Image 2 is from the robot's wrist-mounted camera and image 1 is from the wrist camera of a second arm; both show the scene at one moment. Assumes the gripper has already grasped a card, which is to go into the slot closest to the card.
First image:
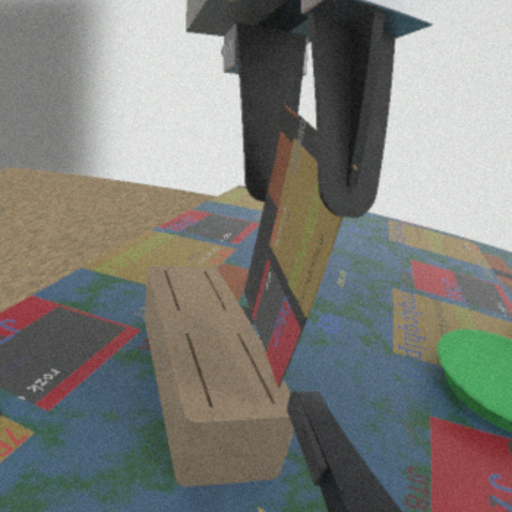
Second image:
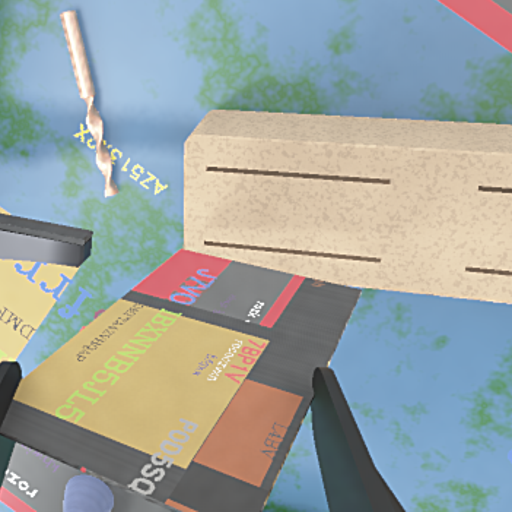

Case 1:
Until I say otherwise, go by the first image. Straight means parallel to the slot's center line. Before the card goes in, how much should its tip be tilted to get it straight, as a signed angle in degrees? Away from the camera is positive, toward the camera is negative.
-14°

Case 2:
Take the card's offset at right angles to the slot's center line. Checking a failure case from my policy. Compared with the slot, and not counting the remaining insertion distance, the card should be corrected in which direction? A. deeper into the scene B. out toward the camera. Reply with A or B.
A

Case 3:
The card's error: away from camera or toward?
Toward the camera.

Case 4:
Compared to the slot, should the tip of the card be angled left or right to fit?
Right.

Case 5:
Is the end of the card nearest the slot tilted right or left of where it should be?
left

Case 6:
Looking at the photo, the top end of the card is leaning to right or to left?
right
